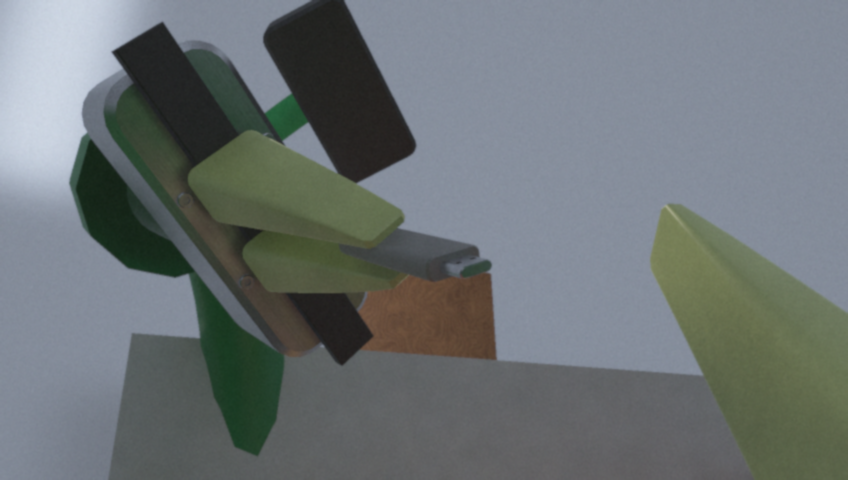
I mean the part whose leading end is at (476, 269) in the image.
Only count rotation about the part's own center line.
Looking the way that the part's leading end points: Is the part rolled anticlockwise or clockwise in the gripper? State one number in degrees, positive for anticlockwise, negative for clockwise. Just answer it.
25

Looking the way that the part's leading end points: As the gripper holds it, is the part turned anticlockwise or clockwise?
Anticlockwise

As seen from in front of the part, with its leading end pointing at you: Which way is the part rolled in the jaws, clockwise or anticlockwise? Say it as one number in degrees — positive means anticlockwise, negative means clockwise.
-25
